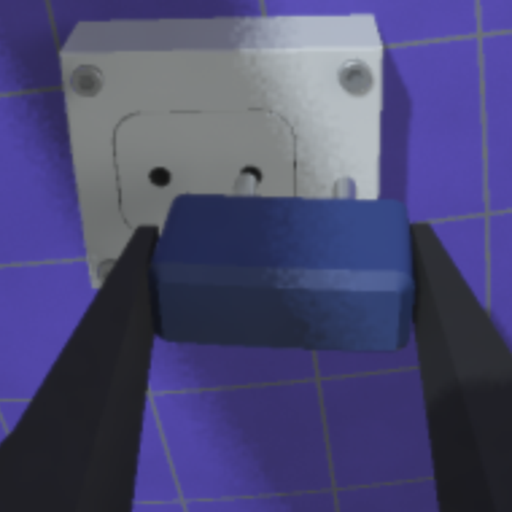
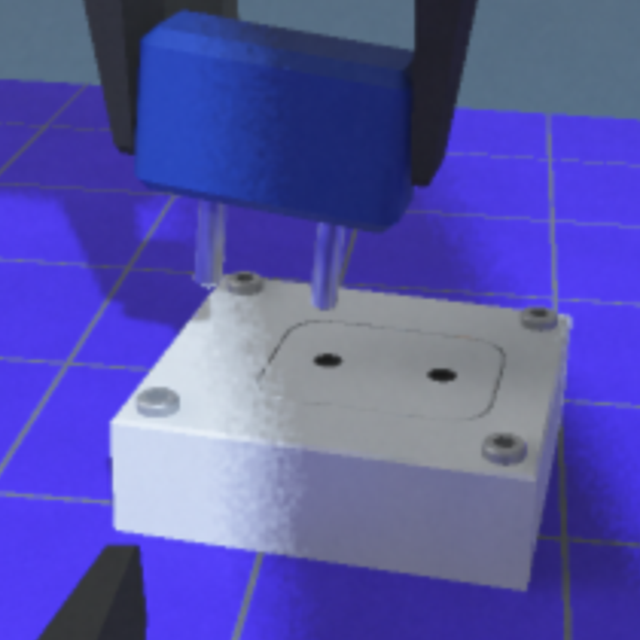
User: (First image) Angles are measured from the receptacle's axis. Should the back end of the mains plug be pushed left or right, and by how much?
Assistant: Right, 4.4°
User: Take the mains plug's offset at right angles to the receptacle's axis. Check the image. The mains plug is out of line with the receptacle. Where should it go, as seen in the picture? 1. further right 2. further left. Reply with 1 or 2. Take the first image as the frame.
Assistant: 2
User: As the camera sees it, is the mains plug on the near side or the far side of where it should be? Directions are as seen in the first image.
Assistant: the near side
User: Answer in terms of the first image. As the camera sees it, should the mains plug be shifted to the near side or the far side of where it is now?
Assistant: the far side
